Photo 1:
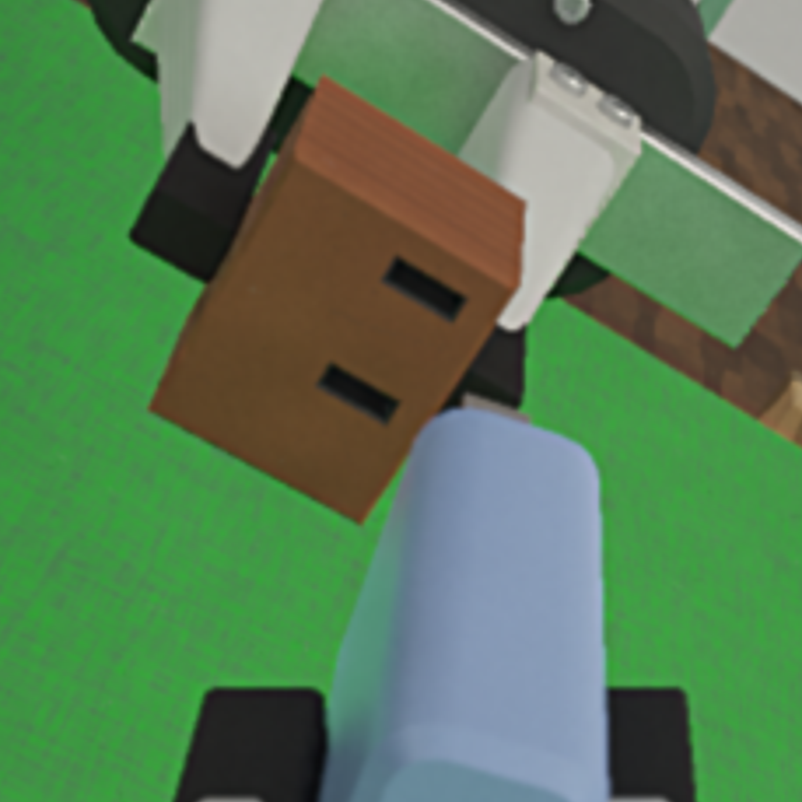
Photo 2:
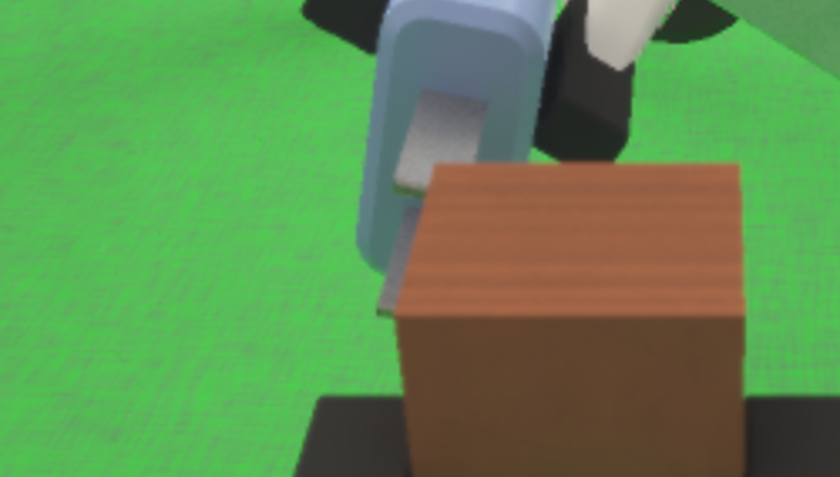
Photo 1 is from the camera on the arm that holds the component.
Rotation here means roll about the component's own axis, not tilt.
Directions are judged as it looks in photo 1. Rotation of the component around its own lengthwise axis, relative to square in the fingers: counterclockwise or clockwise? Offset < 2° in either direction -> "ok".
clockwise
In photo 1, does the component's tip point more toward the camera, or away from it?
away
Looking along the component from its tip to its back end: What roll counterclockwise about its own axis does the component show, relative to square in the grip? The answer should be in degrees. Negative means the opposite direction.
20.4
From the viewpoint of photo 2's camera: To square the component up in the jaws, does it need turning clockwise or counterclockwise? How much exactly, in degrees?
clockwise, 20.4°
